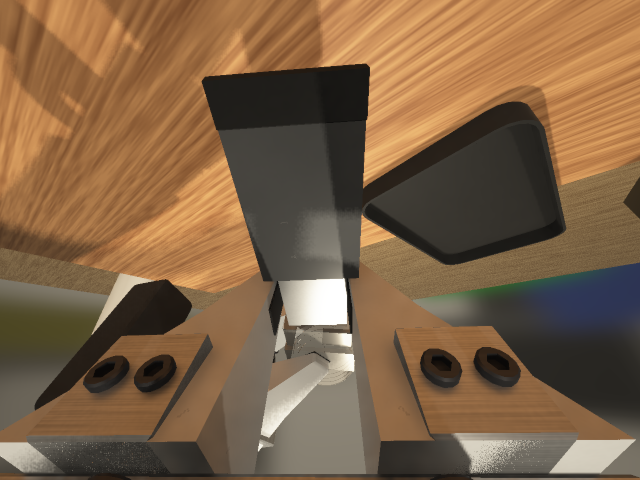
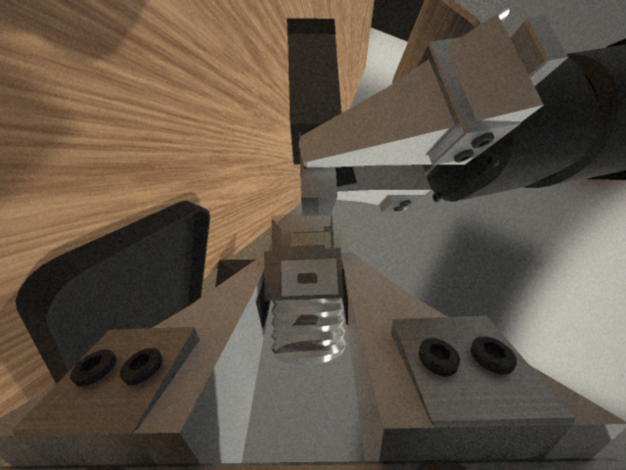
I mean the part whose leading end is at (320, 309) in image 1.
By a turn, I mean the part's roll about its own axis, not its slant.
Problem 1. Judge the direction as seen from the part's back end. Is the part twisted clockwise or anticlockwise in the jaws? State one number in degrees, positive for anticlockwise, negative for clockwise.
0
